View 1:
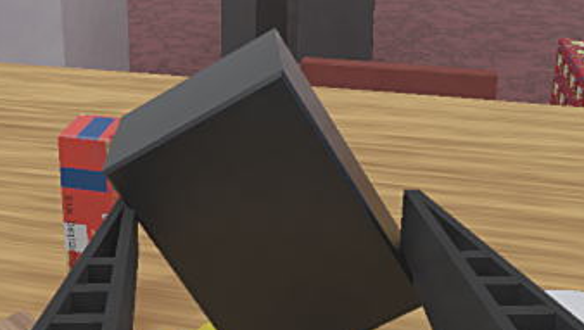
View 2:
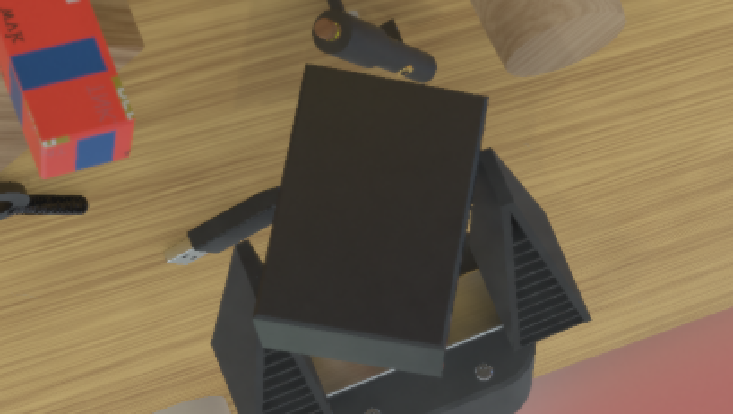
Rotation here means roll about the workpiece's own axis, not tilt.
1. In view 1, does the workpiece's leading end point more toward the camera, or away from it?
away
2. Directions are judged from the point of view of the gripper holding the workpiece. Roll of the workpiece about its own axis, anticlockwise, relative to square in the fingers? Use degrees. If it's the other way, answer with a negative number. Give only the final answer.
32
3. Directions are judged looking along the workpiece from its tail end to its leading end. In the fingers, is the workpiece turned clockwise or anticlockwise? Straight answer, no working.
anticlockwise
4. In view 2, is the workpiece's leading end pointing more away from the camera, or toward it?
toward
